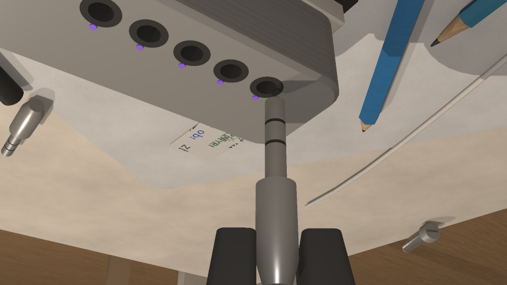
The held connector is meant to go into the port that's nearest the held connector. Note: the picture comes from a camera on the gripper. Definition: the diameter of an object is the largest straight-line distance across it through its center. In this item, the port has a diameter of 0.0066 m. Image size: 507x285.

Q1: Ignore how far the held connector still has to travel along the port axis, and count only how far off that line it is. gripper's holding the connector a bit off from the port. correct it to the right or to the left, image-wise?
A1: to the left

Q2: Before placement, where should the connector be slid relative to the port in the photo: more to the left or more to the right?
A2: It should be slid more to the left.

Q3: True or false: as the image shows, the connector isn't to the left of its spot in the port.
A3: True

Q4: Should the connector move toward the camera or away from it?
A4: toward
